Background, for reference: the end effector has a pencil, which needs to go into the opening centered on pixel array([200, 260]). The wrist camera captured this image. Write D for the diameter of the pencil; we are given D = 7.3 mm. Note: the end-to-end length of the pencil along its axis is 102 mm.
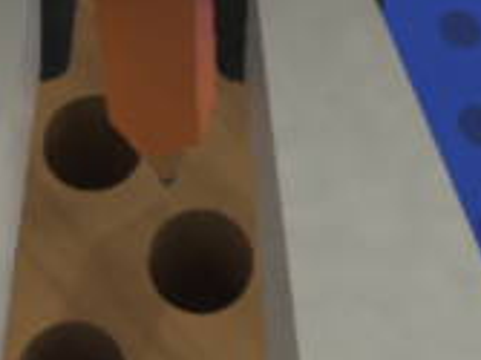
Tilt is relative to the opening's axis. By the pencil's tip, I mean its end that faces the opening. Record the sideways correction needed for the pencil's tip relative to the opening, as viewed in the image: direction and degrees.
Left, 4°

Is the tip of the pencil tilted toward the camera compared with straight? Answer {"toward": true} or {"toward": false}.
{"toward": false}

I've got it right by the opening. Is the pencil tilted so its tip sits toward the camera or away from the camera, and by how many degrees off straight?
Tip away from the camera, 2°

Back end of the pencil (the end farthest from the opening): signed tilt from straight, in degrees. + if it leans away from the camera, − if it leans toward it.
-2°

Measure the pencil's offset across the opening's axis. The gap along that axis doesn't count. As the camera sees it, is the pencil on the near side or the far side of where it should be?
the far side

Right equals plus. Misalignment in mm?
-3 mm

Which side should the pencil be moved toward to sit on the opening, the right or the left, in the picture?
right
